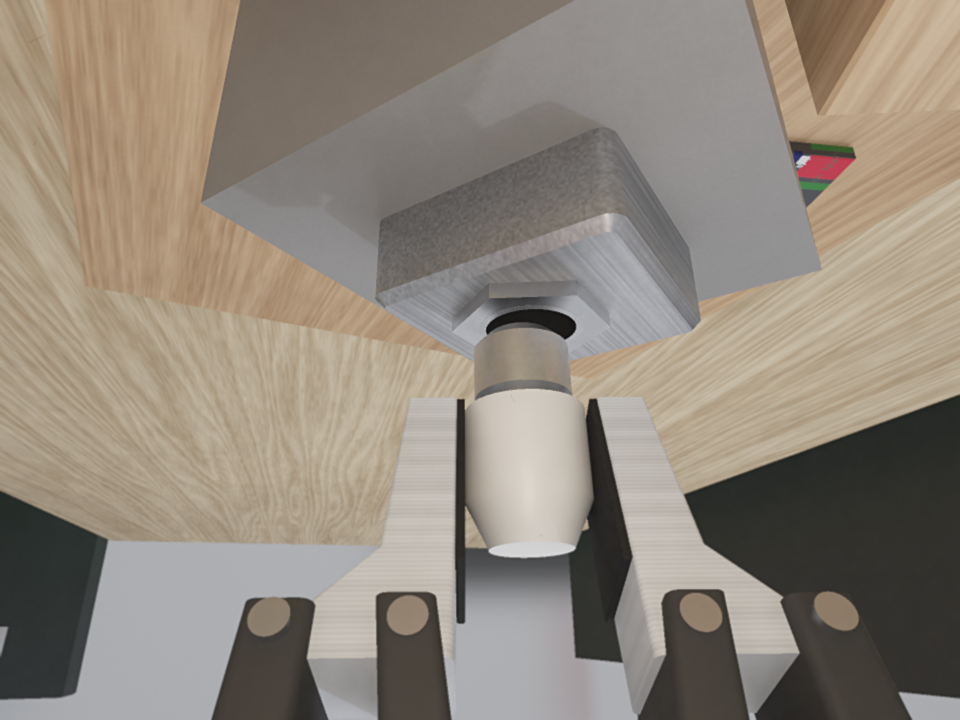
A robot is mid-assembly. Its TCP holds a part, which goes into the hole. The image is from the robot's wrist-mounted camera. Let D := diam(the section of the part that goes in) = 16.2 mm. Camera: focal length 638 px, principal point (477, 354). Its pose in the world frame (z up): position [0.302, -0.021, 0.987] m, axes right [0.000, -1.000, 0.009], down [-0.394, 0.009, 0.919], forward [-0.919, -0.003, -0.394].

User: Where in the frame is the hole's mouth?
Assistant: (530, 329)
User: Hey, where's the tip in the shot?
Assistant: (519, 338)
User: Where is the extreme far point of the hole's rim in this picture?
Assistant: (531, 347)
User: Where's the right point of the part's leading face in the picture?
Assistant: (552, 336)
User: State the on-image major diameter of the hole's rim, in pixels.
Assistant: 91
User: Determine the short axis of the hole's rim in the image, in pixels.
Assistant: 39
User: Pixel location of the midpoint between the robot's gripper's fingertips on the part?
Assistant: (524, 432)
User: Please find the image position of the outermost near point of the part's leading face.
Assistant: (518, 322)
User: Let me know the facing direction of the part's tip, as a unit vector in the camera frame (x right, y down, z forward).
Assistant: [-0.02, -0.89, 0.45]
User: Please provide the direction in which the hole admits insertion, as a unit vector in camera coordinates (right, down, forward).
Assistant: [-0.01, -0.92, 0.39]
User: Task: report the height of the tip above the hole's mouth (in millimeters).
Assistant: 3.4
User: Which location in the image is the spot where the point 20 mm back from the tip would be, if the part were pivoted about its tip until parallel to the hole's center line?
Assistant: (524, 450)
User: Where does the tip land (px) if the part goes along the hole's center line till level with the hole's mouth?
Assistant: (519, 320)
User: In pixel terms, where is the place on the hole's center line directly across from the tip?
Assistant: (531, 346)
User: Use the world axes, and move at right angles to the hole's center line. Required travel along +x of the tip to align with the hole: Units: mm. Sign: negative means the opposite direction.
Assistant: -3.6
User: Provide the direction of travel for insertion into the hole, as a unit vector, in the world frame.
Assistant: [0.00, 0.00, -1.00]
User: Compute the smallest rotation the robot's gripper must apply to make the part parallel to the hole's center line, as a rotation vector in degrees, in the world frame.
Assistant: [-1, -4, 0]
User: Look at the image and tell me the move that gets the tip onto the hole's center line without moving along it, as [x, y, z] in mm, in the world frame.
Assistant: [-3.6, -2.4, 0.0]
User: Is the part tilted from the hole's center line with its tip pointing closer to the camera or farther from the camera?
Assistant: farther
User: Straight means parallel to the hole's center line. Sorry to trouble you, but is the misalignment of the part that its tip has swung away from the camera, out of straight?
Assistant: Yes
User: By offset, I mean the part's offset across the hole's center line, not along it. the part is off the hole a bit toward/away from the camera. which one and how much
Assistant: toward, 3.7 mm
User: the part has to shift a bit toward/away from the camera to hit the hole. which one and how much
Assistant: away, 3.7 mm
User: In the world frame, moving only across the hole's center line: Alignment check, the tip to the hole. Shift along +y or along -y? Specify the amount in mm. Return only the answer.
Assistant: 2.4 mm -y
